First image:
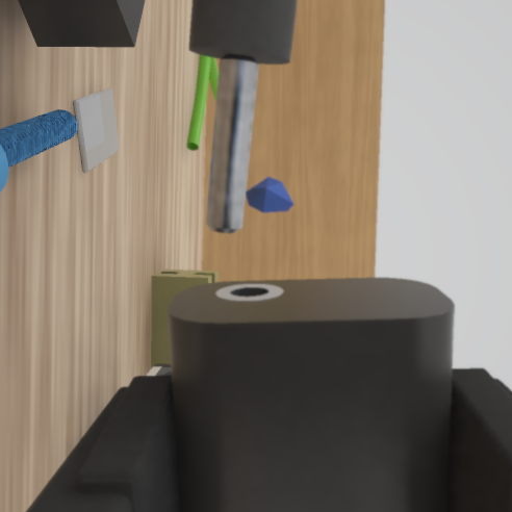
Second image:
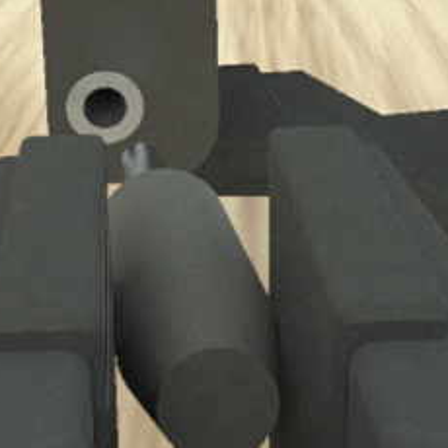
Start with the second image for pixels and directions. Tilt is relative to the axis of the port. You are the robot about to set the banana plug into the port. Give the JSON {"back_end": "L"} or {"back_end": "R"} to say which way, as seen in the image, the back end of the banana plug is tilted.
{"back_end": "R"}
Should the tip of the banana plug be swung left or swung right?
It should be swung right.
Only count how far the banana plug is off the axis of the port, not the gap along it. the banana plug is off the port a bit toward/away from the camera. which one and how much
away, 3 mm
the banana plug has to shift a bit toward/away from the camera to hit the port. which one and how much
toward, 3 mm
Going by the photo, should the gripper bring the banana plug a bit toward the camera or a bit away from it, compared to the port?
A bit toward the camera, 3 mm.
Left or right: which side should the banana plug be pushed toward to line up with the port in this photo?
left
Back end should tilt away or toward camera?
away
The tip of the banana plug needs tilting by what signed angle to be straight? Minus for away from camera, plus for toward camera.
+8°
